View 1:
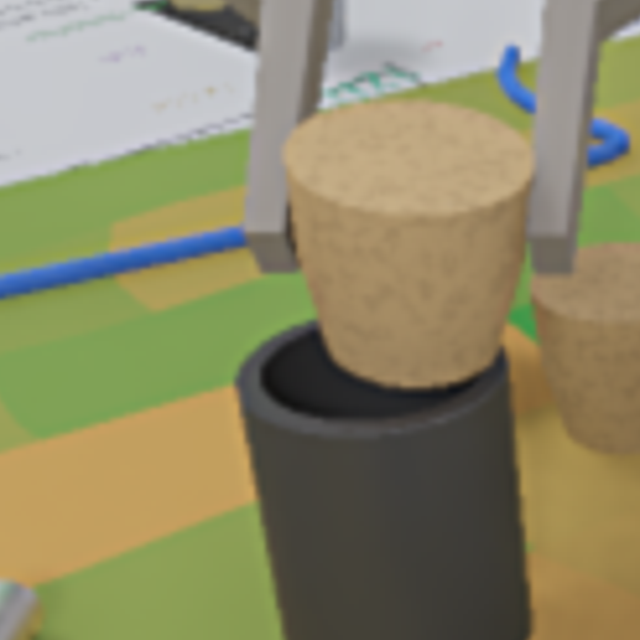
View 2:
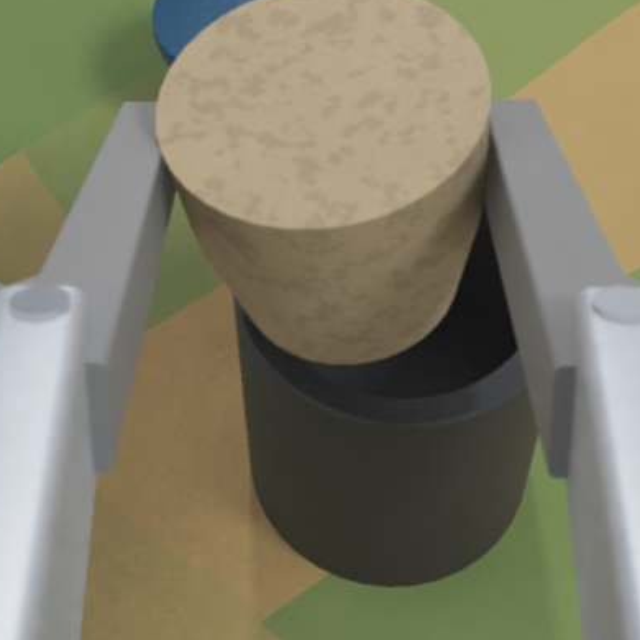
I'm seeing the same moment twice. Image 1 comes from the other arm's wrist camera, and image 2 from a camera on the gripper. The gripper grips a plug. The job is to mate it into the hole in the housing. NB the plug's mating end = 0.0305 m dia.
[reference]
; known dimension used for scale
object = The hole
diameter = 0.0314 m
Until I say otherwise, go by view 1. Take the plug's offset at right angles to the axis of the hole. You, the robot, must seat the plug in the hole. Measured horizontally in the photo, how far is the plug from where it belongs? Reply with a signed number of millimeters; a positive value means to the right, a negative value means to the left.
+6.1 mm
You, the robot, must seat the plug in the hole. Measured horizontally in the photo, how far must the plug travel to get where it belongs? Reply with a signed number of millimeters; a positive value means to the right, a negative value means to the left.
-6.1 mm
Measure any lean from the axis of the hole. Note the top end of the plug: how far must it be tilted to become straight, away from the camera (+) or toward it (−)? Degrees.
6°
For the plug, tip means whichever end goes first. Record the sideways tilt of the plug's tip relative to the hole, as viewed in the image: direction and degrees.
Left, 5°
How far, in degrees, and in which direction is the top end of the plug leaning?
5° to the right
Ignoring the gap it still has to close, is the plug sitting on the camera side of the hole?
No
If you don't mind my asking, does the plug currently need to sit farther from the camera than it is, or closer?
closer
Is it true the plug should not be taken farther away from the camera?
Yes
